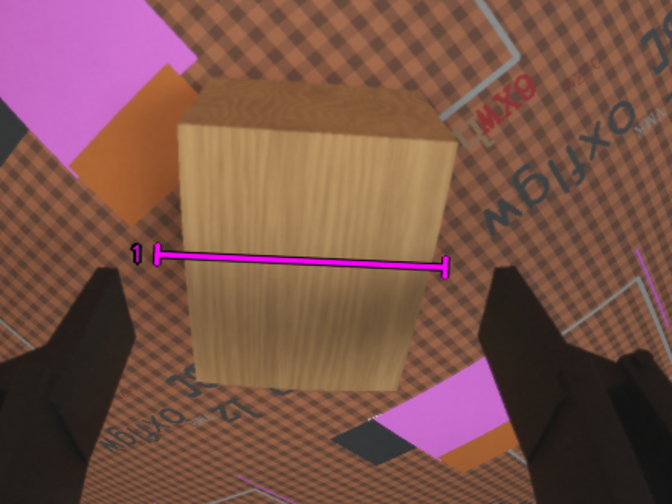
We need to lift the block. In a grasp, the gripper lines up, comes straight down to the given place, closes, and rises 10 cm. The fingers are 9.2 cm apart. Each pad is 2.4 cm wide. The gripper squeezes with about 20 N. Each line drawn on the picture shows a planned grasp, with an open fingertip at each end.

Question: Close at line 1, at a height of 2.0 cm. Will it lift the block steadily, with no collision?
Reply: Yes.
